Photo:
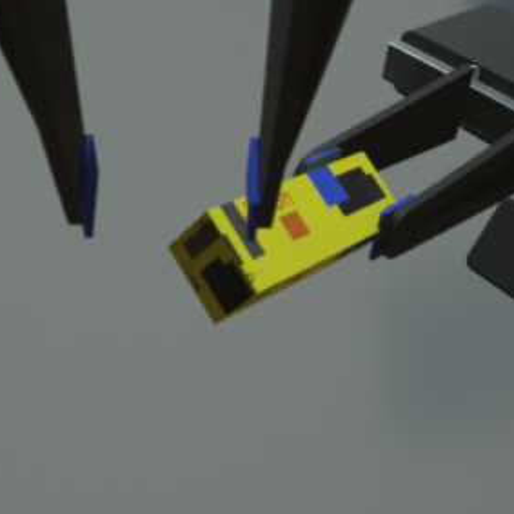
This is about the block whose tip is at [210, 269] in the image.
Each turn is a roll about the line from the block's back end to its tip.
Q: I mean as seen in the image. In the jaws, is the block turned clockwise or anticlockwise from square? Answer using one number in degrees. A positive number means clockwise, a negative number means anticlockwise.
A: 29
